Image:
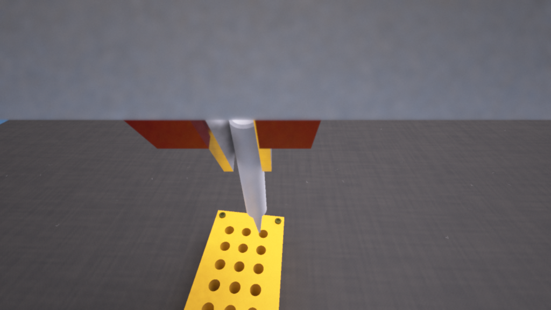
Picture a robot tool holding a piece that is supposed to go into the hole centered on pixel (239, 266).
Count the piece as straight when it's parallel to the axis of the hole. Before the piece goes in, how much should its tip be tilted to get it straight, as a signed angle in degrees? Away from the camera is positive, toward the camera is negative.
-7.2°
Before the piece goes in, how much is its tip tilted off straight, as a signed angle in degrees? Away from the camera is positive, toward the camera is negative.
+7.2°
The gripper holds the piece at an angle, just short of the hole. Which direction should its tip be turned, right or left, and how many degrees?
Left, 4.6 degrees
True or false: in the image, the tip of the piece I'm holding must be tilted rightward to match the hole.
False
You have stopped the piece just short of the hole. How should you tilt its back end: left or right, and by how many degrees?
Right, 4.6°
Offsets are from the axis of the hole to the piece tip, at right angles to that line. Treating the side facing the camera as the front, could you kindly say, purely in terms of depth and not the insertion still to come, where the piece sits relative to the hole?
Behind it
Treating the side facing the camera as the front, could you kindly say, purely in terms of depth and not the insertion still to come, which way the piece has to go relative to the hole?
Toward the front
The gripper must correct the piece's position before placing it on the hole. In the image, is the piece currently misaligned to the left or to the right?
To the right
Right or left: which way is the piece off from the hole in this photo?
It's off to the right.
